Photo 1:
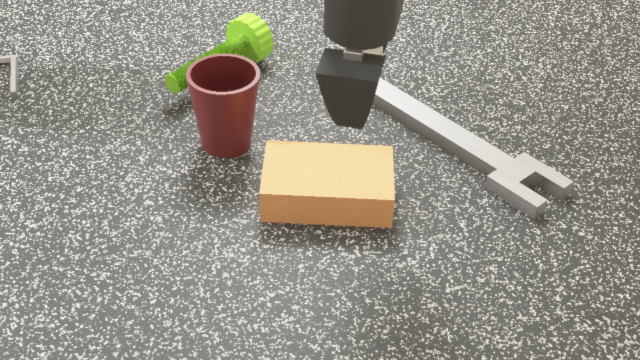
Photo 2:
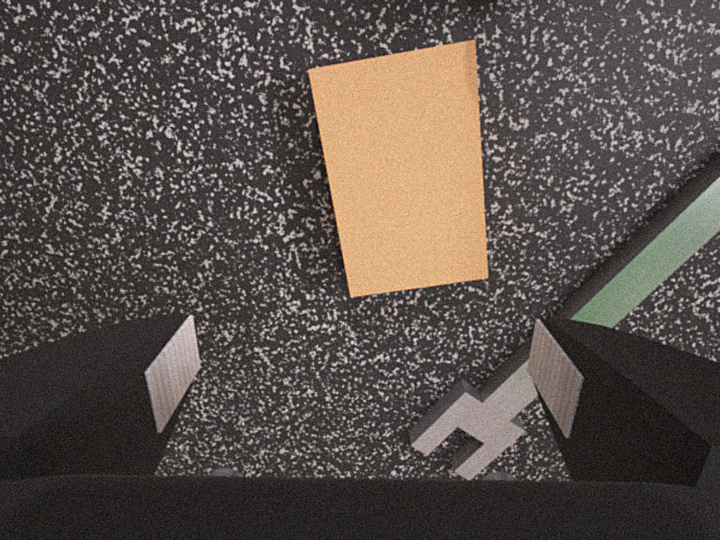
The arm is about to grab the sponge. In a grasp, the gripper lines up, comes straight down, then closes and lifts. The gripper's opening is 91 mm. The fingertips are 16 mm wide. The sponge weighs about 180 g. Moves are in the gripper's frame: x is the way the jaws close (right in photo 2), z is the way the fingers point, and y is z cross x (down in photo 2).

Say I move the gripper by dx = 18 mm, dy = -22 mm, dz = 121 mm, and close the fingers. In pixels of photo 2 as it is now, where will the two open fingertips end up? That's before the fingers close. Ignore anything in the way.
(310, 178) and (489, 180)

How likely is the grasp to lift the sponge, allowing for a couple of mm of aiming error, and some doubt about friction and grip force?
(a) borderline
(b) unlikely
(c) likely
c
